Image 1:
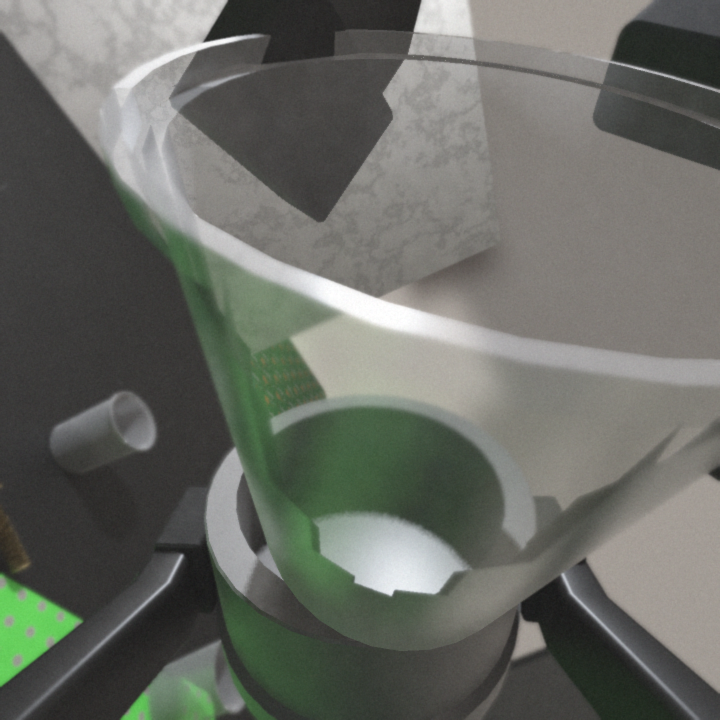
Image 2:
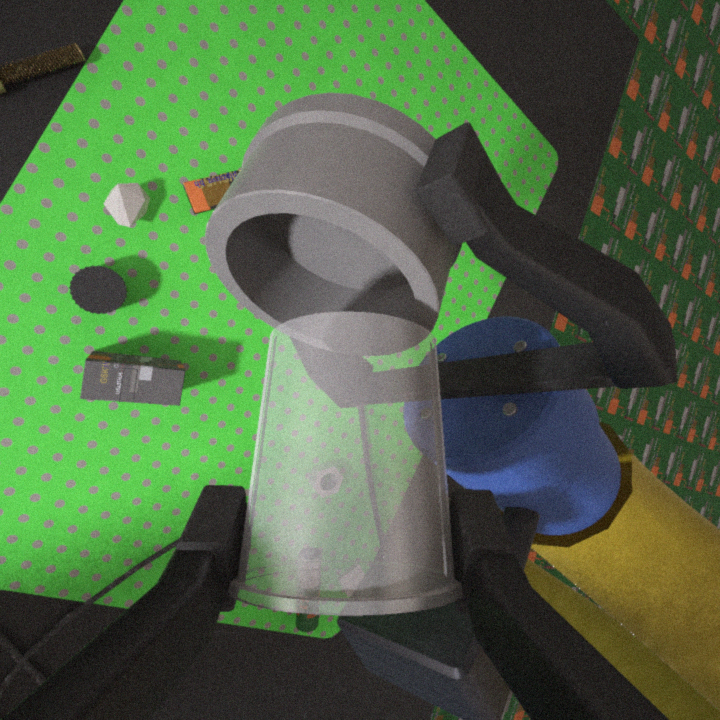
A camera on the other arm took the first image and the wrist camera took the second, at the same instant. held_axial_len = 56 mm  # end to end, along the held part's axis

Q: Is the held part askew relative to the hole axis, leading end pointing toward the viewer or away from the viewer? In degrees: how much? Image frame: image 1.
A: away, 18.0°

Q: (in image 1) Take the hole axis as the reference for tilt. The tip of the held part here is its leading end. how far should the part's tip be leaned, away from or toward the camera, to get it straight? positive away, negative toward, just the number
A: -18.0°

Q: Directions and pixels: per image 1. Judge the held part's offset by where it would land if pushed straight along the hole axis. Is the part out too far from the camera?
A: No

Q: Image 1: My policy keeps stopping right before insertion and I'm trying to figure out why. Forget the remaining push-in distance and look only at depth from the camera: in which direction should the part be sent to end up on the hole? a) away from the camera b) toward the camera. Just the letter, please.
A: a

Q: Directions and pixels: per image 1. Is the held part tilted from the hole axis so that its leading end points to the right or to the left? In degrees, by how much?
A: left, 5.1°
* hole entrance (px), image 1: (370, 479)
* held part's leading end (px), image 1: (398, 493)
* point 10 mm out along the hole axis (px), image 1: (371, 437)
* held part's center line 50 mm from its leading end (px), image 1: (485, 186)
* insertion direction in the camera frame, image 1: [-0.01, 0.89, 0.46]
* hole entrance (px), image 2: (319, 291)
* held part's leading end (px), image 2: (353, 345)
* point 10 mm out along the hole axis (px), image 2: (306, 323)
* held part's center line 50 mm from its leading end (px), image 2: (347, 558)
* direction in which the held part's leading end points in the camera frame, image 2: [0.01, -0.95, 0.31]
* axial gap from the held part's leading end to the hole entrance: 9.0 mm
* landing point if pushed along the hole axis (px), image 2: (363, 317)
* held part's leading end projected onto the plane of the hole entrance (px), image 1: (396, 533)
